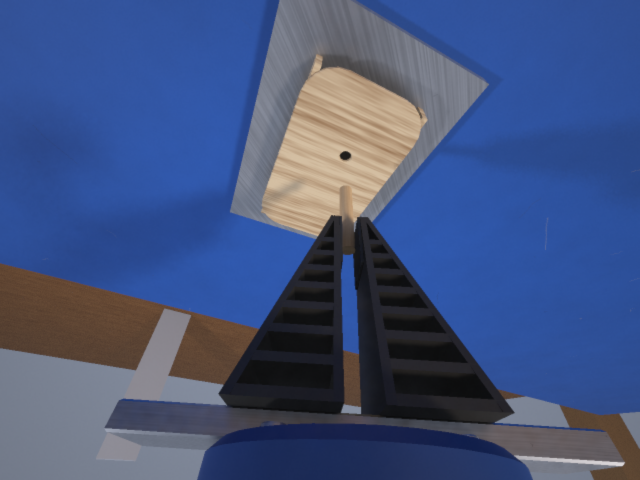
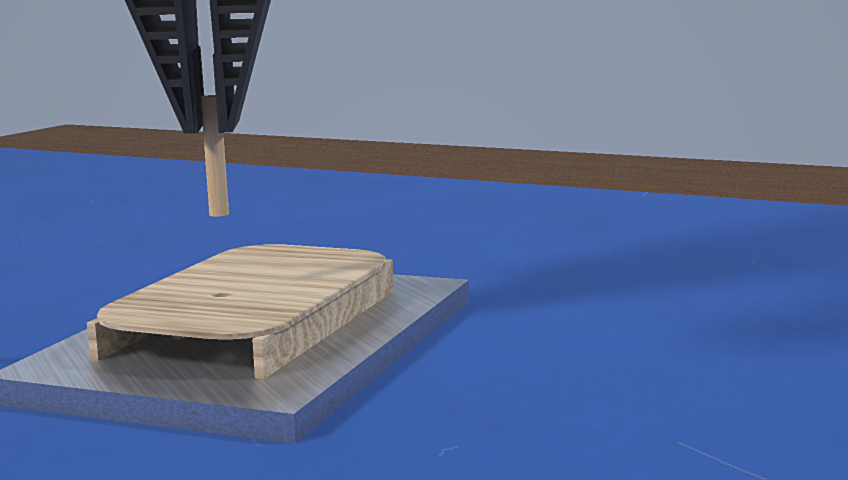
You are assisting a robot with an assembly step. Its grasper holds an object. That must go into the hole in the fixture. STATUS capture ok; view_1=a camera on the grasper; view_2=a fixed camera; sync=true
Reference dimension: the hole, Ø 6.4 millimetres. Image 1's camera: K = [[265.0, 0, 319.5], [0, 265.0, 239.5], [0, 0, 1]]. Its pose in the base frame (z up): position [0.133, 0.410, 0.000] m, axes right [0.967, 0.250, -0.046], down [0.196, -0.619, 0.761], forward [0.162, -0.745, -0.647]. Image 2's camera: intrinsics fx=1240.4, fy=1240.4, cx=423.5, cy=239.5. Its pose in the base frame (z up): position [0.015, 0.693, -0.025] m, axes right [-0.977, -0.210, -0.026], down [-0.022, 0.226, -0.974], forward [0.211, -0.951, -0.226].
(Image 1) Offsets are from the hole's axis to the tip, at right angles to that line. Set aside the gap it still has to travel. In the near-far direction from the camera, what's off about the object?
It's too far from the camera.
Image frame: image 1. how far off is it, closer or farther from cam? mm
farther, 2.5 mm
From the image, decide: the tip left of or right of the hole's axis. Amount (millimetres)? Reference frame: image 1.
0.4 mm left
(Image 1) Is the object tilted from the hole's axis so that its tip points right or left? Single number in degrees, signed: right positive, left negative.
0
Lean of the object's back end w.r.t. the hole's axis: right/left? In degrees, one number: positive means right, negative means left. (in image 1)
0
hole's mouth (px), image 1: x=345, y=157
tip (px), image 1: x=345, y=190
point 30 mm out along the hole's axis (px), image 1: x=346, y=192
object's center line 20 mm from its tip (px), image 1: x=346, y=219
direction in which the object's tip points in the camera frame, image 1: [0.04, -0.77, 0.64]
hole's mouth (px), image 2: x=222, y=293
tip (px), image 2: x=219, y=214
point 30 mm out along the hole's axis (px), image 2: x=216, y=201
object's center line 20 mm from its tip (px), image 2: x=214, y=151
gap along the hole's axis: 25.4 mm
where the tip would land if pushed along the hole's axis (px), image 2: x=224, y=291
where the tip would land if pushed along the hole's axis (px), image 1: x=344, y=160
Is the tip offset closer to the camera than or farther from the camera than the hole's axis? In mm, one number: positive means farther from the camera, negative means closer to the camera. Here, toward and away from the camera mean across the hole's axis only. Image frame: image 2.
2.4
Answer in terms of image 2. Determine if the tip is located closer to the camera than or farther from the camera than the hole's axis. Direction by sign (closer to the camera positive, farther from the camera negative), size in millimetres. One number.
-2.4
